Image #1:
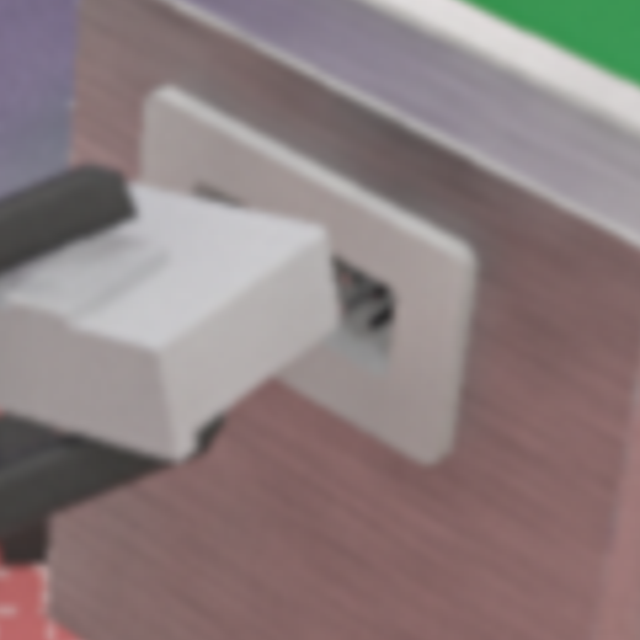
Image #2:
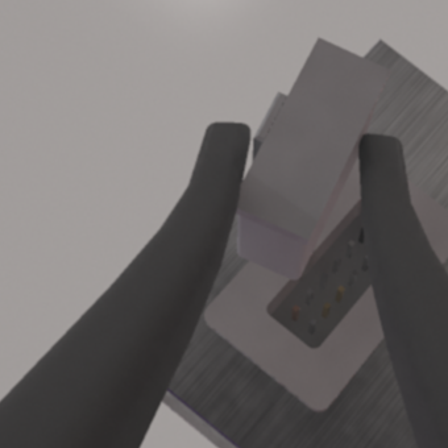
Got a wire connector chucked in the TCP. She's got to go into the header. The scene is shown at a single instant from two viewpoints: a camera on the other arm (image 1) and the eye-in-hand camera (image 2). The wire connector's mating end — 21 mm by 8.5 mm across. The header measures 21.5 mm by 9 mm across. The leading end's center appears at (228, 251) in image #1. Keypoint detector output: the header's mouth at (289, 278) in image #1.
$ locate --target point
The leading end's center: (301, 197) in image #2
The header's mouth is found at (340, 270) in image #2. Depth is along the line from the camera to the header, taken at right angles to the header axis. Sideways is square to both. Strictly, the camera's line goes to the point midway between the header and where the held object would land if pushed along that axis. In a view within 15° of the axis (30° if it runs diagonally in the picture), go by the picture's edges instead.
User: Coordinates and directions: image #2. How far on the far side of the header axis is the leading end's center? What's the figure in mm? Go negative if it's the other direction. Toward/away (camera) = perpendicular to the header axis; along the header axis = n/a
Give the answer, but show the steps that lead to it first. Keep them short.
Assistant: Image #2: leading end at (301, 197), header at (340, 270)
Image #1: leading end at (228, 251), header at (289, 278)
Let g be the gap along the axis, d the offset away from image #2's camera, and s the offset to the right in image #2
s ≈ -6.4 mm
In image #2 it looks 8.1 mm out along the axis: 0.26 g + 0.96 d + 0.09 s = 8.1
In image #1 it looks 2.8 mm out along the axis: 0.76 g - 0.62 d + 0.2 s = 2.8
Solving: g = 10.4 mm, d = 6.2 mm
Answer: 6.2

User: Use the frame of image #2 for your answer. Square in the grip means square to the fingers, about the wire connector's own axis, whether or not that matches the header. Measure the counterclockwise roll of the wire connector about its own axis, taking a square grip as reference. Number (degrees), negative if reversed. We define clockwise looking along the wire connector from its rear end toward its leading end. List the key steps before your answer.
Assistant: Across its leading end, its midline runs from (271, 183) to (332, 211)
Square in the fingers, that would run from (268, 194) to (334, 200)
So it's rolled about 21° clockwise
Answer: -21

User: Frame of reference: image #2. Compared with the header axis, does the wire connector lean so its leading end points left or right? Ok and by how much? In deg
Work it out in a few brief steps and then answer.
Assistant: Leading end at (301, 197)
20 mm back along its center line: (313, 135)
If it were straight, that would be at (306, 137)
The difference has a component of 7.1 px right
At about 9.22 px/mm, that's 7.1 / 9.22 = 0.8 mm
Its rear end leans asin(0.8 / 20) = 2° that way, so its leading end points left
Answer: left, 2°

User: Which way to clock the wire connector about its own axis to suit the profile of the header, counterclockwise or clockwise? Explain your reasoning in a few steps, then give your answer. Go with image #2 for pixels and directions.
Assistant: Across its leading end, its midline runs from (271, 183) to (332, 211)
Matched to the header, that would run from (276, 177) to (327, 218)
So it's rolled about 15° counterclockwise
Answer: clockwise

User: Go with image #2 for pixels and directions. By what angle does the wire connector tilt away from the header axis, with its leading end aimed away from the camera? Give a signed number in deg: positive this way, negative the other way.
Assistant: -1

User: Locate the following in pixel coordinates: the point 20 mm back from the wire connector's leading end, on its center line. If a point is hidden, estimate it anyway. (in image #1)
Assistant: (51, 371)

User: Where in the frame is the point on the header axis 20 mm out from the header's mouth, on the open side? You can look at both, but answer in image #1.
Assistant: (118, 384)

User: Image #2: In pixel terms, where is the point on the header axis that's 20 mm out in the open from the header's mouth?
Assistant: (350, 227)

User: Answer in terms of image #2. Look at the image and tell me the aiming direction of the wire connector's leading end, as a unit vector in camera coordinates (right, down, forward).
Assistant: [-0.20, 0.33, 0.92]

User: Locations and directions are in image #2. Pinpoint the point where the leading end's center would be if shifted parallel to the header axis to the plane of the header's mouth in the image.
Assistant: (299, 222)

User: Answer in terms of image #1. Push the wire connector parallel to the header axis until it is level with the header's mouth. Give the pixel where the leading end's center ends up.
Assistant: (315, 199)

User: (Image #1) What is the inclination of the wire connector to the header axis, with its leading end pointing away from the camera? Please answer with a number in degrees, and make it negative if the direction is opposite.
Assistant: 1
